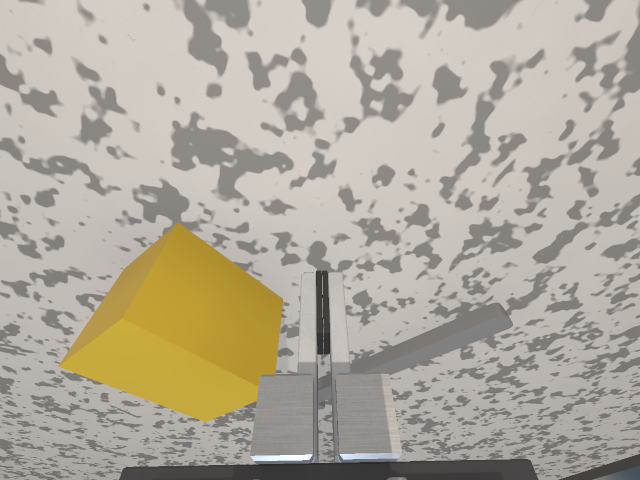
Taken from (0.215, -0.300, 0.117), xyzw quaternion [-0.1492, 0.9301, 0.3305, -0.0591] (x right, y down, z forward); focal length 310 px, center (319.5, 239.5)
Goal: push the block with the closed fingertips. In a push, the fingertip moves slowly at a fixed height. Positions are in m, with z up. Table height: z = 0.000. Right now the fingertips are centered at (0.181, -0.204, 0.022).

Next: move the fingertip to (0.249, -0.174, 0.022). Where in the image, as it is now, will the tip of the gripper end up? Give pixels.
(158, 295)

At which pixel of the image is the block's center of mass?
(192, 326)

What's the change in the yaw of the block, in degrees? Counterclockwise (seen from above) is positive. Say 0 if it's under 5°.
32
